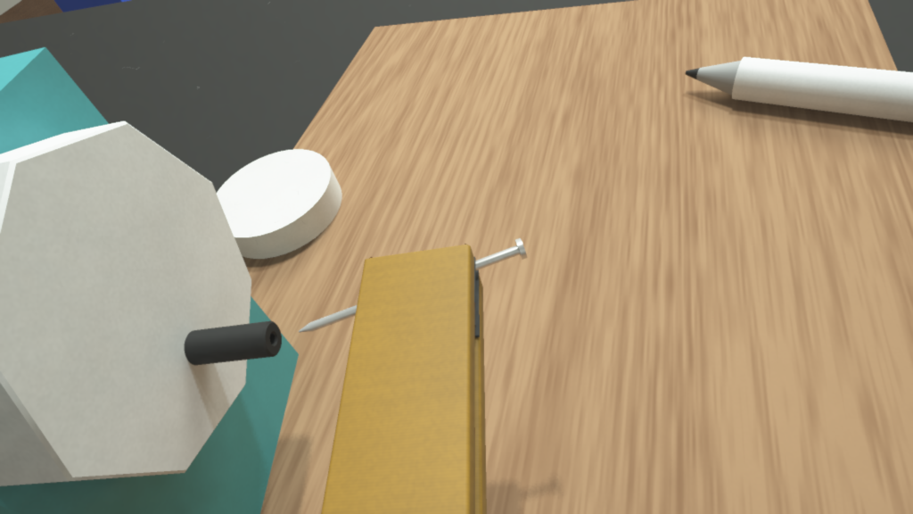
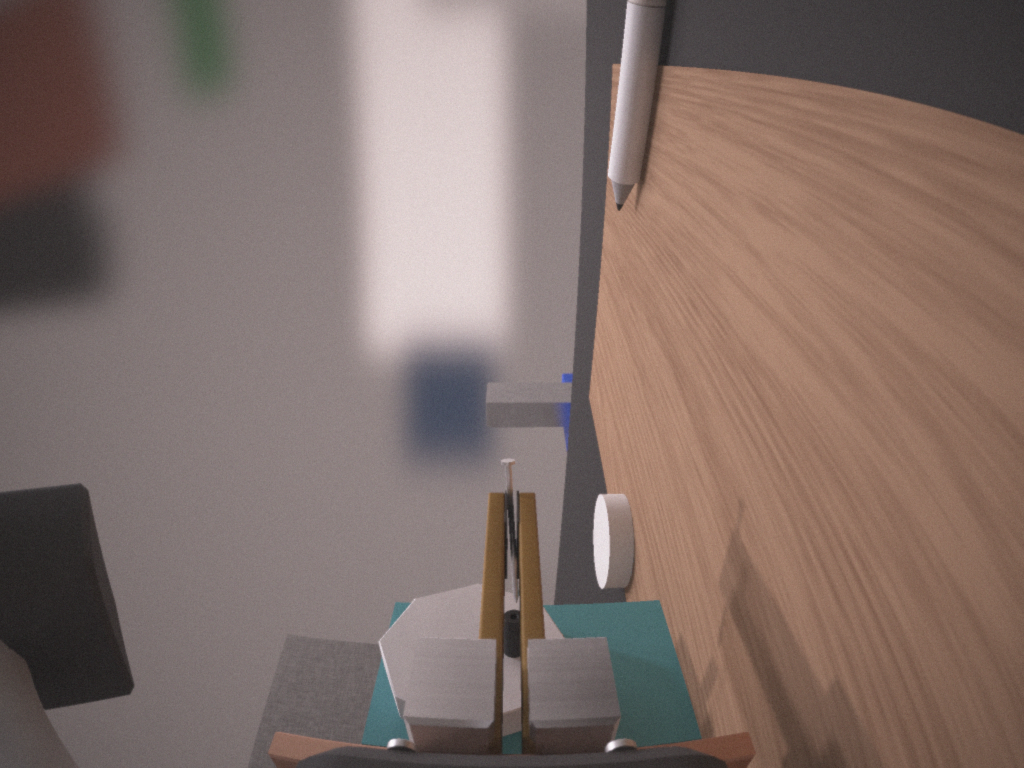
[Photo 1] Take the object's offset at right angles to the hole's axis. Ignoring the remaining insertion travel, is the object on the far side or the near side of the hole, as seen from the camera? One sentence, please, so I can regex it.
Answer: It is on the far side.
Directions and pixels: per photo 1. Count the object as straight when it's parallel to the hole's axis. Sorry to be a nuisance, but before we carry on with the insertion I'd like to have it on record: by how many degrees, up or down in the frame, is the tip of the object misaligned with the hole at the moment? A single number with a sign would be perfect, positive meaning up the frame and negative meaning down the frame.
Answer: -13.4°
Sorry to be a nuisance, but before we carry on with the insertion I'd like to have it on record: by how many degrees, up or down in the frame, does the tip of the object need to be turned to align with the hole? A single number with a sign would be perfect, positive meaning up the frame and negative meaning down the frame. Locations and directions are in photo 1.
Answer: +13.4°
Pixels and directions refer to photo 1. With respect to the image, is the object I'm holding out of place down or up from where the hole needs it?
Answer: up
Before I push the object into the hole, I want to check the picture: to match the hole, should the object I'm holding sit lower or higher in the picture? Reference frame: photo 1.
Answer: lower
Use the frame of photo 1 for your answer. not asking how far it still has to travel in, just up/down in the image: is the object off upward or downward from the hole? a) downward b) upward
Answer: b
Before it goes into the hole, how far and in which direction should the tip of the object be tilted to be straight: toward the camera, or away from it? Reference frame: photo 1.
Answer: 6.0° away from the camera
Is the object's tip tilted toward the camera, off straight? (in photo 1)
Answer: Yes.
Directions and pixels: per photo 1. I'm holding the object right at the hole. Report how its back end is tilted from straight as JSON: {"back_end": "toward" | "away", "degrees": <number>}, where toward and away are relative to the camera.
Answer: {"back_end": "away", "degrees": 6.0}
